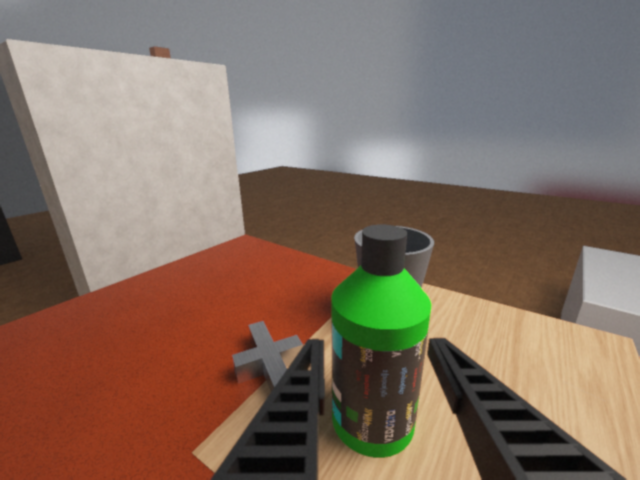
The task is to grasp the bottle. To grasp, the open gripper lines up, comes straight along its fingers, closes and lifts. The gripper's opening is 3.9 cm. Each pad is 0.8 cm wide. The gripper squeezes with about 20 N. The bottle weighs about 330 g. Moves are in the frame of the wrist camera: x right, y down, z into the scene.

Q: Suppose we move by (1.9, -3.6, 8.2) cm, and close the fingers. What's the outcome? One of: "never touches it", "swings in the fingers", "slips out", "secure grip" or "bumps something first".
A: secure grip

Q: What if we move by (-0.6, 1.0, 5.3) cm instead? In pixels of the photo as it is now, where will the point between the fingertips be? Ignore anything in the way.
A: (347, 332)

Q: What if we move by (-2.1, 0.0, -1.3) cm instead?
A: (319, 359)
